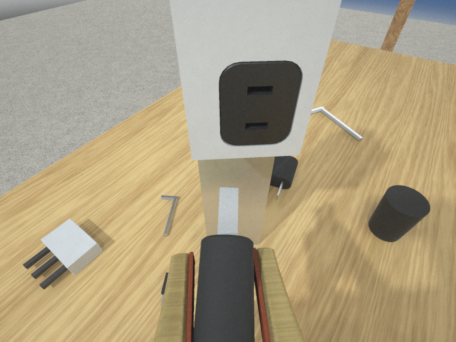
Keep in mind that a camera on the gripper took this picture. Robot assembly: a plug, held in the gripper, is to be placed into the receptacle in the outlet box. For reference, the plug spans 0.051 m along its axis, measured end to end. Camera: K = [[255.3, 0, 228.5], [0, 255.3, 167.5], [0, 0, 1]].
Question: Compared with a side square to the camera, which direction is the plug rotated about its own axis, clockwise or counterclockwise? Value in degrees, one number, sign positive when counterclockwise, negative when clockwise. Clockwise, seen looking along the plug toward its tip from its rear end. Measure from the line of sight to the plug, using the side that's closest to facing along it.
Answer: 0

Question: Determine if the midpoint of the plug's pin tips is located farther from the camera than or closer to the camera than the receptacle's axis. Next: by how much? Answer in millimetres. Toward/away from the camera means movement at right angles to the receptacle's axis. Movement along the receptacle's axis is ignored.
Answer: 28 mm farther

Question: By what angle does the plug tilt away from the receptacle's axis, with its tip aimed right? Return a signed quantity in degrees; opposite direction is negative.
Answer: 8

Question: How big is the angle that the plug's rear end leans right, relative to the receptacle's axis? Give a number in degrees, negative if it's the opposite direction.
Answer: -8

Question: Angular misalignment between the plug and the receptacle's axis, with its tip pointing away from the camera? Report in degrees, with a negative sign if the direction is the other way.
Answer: -16

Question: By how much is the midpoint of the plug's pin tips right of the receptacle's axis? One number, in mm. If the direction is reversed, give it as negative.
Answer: -14

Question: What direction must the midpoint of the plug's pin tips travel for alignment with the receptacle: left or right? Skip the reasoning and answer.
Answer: Right
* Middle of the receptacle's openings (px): (258, 109)
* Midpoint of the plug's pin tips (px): (229, 194)
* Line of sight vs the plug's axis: 68°
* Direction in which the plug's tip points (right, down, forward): [0.03, -0.88, 0.47]
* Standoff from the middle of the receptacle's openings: 9 mm
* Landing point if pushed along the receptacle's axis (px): (227, 175)
